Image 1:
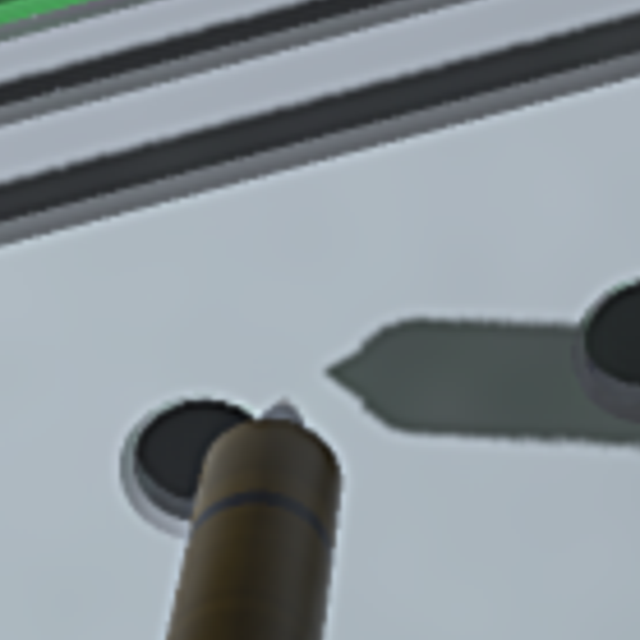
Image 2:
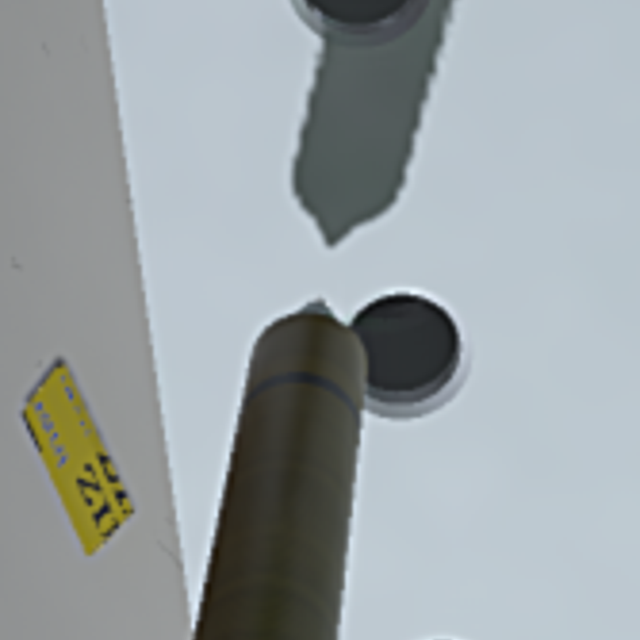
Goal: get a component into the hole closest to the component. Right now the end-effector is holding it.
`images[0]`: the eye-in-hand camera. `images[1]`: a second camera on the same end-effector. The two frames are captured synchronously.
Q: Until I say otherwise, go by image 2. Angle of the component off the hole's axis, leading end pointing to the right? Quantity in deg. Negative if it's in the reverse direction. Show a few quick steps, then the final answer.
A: Leading end at (318, 301)
30 mm back along its center line: (291, 475)
If it were straight, that would be at (331, 449)
The difference has a component of 42.9 px to the left
At about 14.13 px/mm, that's 42.9 / 14.13 = 3.0 mm
Its back end leans asin(3.0 / 30) = 6° that way, so its leading end points to the right
Answer: 6
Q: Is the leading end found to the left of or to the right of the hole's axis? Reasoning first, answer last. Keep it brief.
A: Leading end at (318, 301), hole at (402, 353)
Gap along the axis ≈ 5.5 mm
Pushed straight in, it lands at (316, 278)
Its miss has a component of 75.3 px to the left
Scale that way ≈ 11.87 px/mm
Offset = 75.3 / 11.87 = 6.3 mm
Answer: Left
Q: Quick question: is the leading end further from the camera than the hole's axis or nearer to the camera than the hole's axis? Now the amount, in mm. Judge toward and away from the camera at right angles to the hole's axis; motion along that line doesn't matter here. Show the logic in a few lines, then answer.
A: Image 2: leading end at (318, 301), hole at (402, 353)
Image 1: leading end at (285, 403), hole at (205, 468)
Let g be the gap along the axis, d the offset away from image 2's camera, and s the offset to the right in image 2
s ≈ -6.3 mm
In image 2 it looks -5.3 mm out along the axis: 0.37 g + 0.93 d + 0.04 s = -5.3
In image 1 it looks -4.5 mm out along the axis: 0.51 g + 0.27 d + 0.82 s = -4.5
Solving: g = 5.3 mm, d = -7.5 mm
Answer: 7.5 mm nearer
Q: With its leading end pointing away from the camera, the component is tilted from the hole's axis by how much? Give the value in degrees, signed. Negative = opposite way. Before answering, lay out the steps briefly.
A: Leading end at (318, 301)
30 mm back along its center line: (291, 475)
If it were straight, that would be at (331, 449)
The difference has a component of 22.1 px further from the camera
At about 12.95 px/mm, that's 22.1 / 12.95 = 1.7 mm
Its back end leans asin(1.7 / 30) = 3° that way, so its leading end points nearer to the camera
Answer: -3
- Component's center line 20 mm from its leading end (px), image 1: (262, 538)
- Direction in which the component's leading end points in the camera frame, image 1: [0.00, -0.36, 0.93]
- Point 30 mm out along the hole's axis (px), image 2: (426, 503)
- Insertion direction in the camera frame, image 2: [-0.10, -0.29, 0.95]
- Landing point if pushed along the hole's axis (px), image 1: (284, 364)
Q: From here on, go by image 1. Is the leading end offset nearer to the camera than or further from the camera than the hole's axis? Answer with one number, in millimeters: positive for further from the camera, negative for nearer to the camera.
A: -8.3
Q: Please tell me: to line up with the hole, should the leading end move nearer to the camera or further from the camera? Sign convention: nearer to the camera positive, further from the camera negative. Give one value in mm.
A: -8.3
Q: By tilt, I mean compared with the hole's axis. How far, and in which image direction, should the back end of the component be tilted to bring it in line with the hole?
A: 5° to the right
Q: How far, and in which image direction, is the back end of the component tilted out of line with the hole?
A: 5° to the left
